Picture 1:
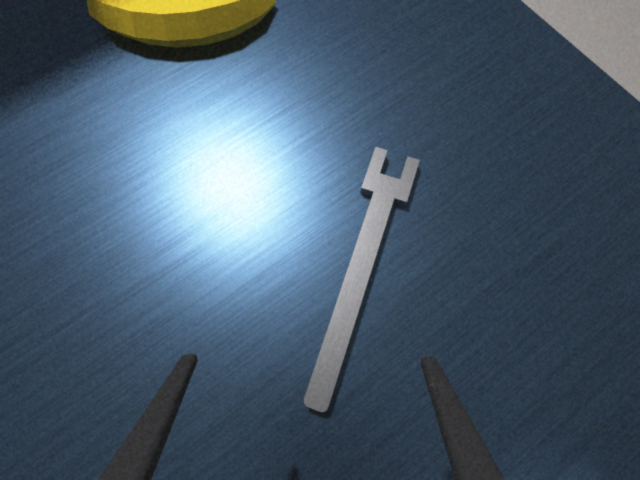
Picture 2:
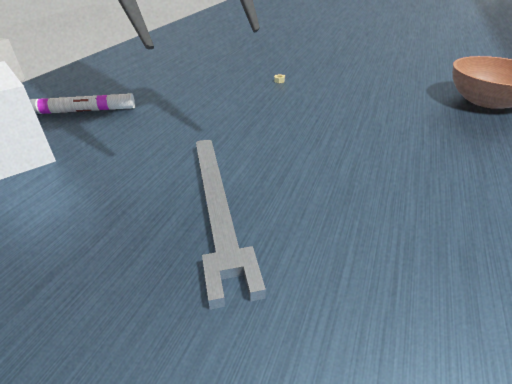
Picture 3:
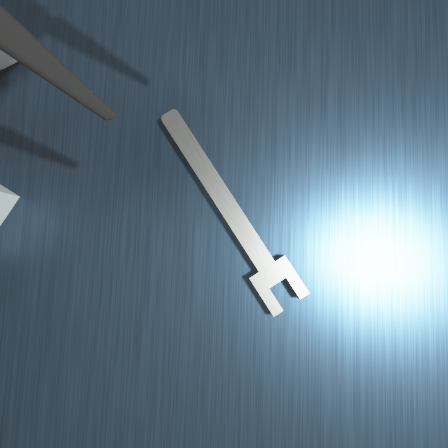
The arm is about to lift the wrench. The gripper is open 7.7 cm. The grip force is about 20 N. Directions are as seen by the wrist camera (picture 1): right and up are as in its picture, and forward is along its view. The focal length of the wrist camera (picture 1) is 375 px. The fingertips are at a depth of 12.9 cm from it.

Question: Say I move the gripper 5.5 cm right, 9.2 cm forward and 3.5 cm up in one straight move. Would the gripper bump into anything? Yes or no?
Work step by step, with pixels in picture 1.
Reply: Path of the gripper's tip: [308, 359] to [407, 250]
Height above the table: 10.3 cm to 2.5 cm
Nothing is in the way.
Answer: No
